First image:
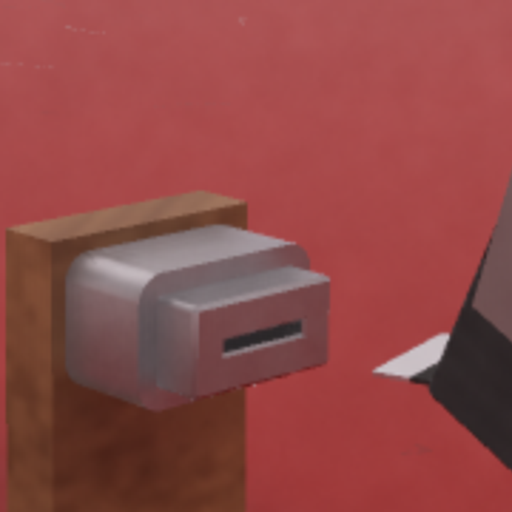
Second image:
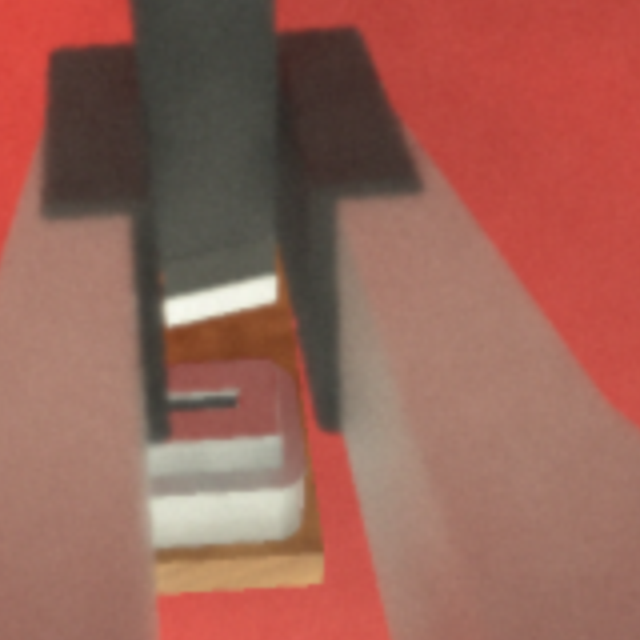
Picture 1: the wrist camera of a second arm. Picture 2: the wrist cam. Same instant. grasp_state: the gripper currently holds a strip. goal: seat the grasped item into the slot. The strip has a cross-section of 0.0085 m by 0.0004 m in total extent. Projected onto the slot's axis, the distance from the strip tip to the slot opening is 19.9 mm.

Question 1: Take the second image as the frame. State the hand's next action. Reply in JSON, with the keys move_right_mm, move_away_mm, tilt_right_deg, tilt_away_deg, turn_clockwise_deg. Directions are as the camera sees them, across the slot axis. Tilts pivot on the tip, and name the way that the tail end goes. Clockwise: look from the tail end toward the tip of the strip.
{"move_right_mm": -3.2, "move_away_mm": 3.3, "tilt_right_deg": 1, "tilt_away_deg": 5, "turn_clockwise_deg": 9}
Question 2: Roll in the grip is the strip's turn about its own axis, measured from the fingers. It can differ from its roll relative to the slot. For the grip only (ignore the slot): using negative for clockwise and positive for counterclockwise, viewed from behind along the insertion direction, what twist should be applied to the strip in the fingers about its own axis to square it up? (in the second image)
-9.4°
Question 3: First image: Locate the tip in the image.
(407,354)
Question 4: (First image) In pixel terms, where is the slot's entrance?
(265,337)
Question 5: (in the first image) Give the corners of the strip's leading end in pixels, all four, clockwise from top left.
(372,371), (441,333), (442,338), (372,376)
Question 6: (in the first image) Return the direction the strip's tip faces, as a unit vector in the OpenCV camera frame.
[-0.72, -0.02, 0.70]
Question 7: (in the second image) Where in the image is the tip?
(221,310)
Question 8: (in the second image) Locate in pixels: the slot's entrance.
(184,402)
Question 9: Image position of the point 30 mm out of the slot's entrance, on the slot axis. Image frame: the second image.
(174,198)
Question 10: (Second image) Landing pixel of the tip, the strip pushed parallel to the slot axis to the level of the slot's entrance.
(223,437)
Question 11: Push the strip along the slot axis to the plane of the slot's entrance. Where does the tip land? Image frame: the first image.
(239,304)
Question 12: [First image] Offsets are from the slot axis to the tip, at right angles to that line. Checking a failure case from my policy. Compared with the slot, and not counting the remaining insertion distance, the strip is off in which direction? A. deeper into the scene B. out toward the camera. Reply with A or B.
B
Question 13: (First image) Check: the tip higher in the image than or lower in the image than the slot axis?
higher
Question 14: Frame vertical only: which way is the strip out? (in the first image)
Toward the top
